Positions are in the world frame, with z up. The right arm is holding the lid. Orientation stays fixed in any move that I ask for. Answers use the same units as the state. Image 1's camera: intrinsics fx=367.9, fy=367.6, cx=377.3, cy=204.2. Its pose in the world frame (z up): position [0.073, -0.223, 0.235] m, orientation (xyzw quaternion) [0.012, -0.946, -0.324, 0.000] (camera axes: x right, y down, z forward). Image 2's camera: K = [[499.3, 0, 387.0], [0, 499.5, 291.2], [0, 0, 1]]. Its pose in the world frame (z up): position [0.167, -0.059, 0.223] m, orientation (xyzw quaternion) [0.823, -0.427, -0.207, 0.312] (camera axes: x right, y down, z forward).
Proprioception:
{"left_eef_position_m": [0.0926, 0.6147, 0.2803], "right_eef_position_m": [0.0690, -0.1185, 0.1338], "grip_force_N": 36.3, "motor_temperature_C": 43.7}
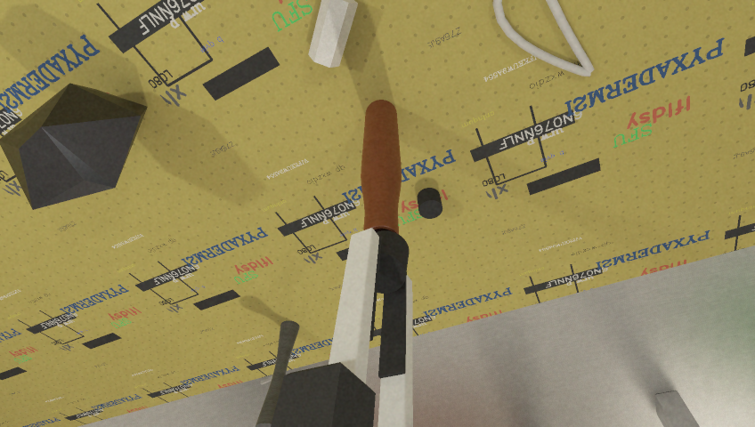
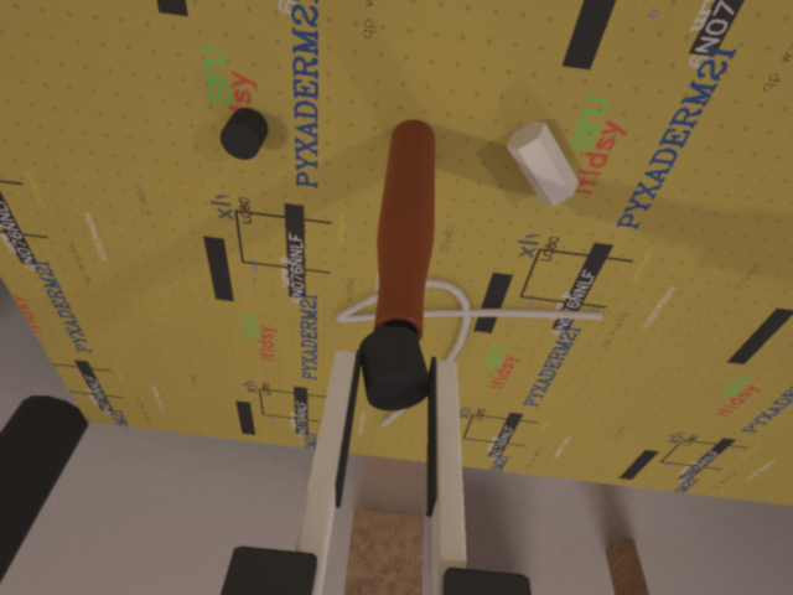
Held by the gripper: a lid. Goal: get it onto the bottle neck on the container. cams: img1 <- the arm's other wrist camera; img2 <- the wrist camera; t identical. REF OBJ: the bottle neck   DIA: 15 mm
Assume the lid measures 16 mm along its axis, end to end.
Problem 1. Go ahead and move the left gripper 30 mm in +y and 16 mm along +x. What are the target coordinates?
[0.1086, 0.6447, 0.2803]
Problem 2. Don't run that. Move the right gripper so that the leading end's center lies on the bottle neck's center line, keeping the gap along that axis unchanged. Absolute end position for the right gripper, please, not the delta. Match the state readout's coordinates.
[0.0714, -0.1200, 0.1338]
